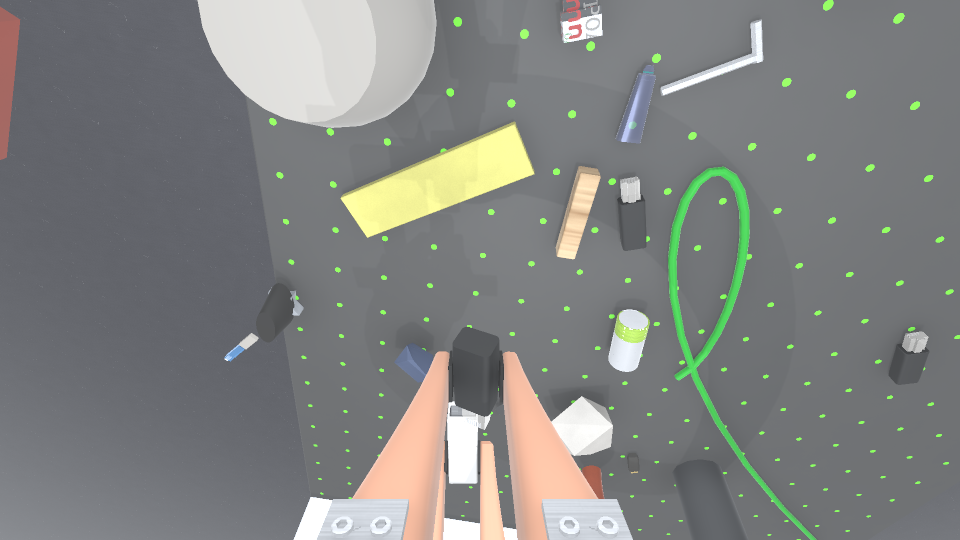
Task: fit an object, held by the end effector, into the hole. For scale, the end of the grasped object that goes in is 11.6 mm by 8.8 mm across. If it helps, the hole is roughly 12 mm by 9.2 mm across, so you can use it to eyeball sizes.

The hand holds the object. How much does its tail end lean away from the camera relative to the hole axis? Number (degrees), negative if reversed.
-13.6
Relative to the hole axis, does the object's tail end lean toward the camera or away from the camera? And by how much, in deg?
toward, 13.6°
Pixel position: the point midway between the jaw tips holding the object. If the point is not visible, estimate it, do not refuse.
(476,367)
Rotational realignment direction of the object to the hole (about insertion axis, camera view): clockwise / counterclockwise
counterclockwise
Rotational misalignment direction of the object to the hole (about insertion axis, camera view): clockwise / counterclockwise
clockwise
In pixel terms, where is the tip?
(476,420)
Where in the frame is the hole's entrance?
(462,410)
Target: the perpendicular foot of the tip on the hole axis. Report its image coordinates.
(462,408)
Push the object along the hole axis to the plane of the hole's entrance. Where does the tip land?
(476,422)
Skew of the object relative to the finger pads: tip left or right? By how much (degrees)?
right, 0.4°
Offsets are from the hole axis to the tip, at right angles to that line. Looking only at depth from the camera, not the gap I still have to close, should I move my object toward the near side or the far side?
Toward the far side.
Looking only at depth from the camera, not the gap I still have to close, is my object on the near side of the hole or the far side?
It's on the near side.
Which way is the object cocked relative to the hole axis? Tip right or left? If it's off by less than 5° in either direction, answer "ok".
ok
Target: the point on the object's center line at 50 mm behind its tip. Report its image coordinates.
(476,347)
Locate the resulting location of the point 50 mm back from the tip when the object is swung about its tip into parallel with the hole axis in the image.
(476,330)
